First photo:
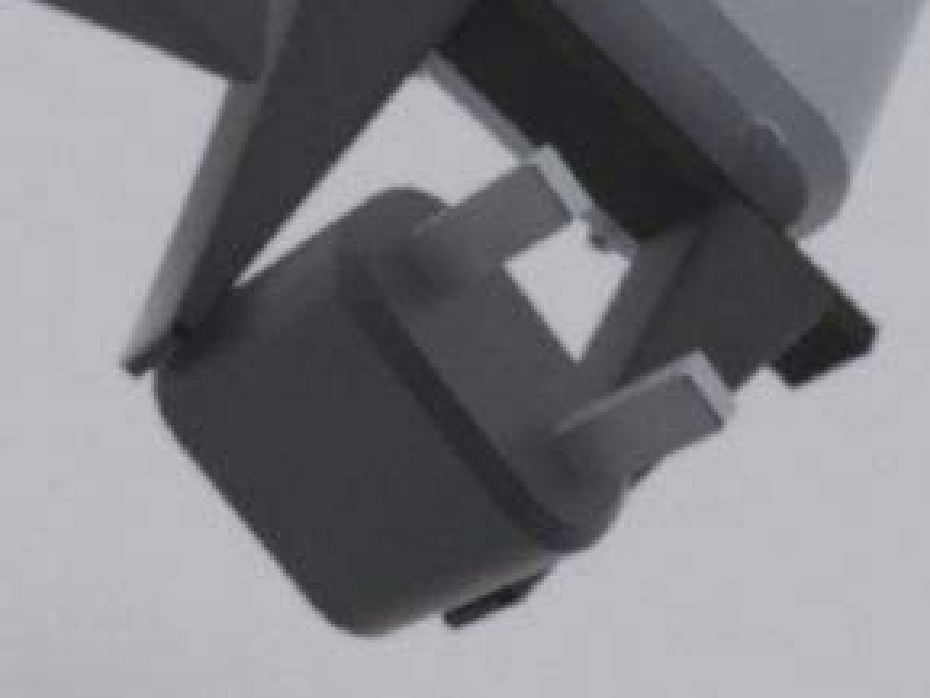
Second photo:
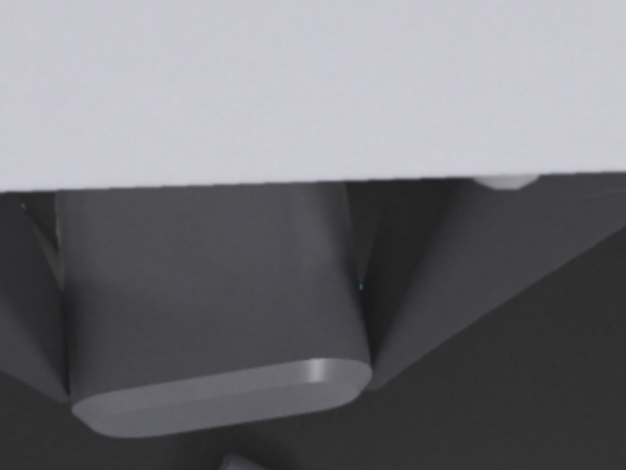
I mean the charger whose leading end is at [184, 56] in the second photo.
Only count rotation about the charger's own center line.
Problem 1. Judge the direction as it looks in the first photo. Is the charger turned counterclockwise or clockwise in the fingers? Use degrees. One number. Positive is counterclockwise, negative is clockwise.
-12
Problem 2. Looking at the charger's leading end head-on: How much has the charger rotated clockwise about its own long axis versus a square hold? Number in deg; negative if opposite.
12
